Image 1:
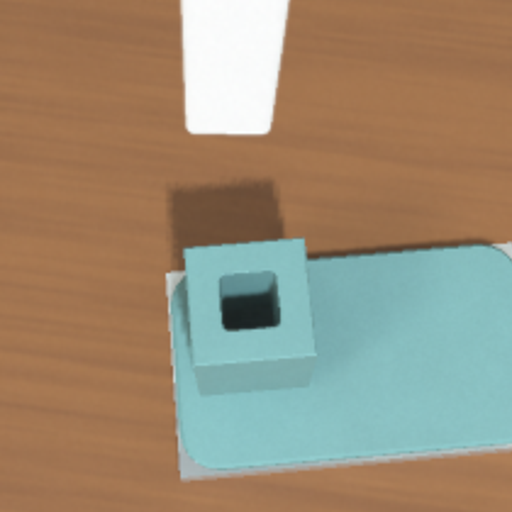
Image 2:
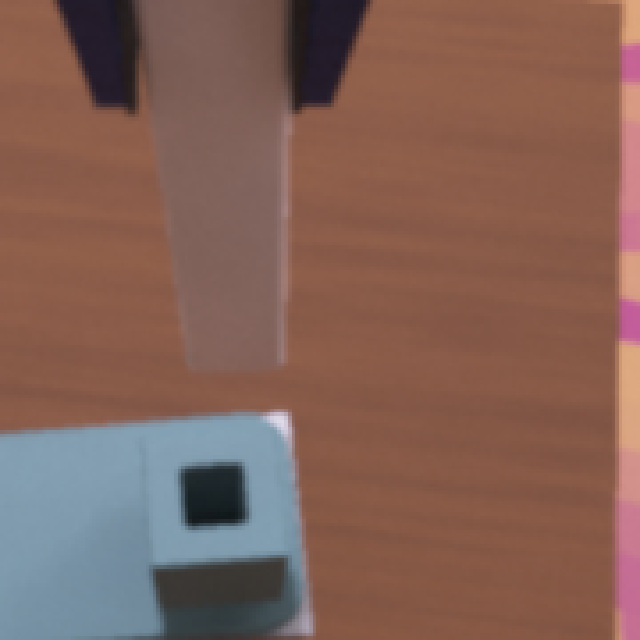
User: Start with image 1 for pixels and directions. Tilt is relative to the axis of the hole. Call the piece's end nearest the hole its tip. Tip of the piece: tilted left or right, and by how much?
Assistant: Left by 2.3°
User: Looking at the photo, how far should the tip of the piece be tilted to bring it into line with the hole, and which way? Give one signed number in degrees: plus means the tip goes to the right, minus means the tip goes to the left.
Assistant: 2.3°
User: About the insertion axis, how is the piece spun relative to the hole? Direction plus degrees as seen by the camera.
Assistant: CW 4.8°
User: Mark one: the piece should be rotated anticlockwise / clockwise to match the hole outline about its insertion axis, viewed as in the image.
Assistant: anticlockwise
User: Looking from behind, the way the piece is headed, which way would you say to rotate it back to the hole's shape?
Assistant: Counterclockwise.
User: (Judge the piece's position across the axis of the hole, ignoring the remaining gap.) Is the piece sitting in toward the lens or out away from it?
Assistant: out
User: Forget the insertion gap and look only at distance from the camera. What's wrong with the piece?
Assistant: Too far from the camera.
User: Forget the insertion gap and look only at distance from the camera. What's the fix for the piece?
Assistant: Move it toward the camera.
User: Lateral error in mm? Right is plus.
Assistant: -3 mm
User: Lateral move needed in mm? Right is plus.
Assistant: 3 mm
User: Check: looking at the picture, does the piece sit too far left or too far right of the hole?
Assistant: Too far left
